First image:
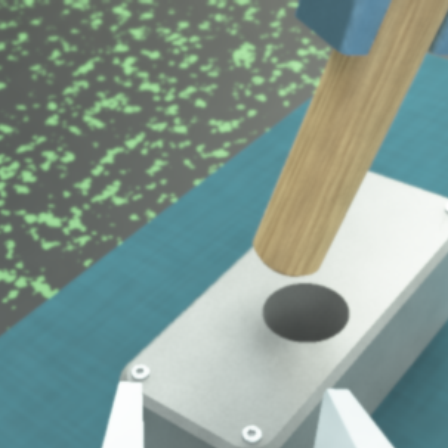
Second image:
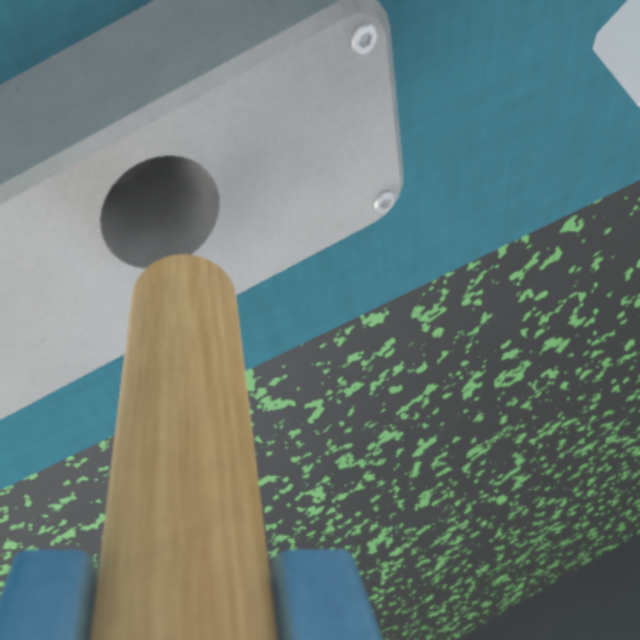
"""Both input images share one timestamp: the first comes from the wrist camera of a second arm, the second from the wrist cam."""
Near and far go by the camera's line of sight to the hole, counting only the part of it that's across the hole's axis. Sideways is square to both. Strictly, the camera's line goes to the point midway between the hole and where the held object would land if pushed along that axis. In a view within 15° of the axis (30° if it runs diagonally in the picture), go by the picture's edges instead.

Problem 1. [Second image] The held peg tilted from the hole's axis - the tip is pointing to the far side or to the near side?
far side
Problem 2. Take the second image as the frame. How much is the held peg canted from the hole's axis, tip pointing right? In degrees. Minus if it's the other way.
14
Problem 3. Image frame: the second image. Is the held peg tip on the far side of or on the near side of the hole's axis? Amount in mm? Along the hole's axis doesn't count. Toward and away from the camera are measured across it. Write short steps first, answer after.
The second image: tip at (183, 294), hole at (161, 215)
The first image: tip at (284, 259), hole at (305, 311)
Let g be the gap along the axis, d the offset away from the second image's camera, and s the offset to the right in the second image
s ≈ -3.2 mm
In the second image it looks 12.1 mm out along the axis: 0.57 g + 0.82 d + 0.02 s = 12.1
In the first image it looks -5.5 mm across the axis (right is positive): -0.9 d - 0.45 s = -5.5
Solving: g = 10.2 mm, d = 7.7 mm
So: far side, 7.7 mm
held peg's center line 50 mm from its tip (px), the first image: (378, 53)
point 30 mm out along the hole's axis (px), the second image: (232, 333)
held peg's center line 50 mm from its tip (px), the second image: (183, 564)
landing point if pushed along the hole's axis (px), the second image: (164, 259)
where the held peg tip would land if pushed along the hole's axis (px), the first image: (283, 292)
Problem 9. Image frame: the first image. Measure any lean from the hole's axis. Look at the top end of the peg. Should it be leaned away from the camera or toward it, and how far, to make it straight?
Toward the camera, 7 degrees
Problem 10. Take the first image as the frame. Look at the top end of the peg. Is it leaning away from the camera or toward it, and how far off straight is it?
Away from the camera, 7 degrees
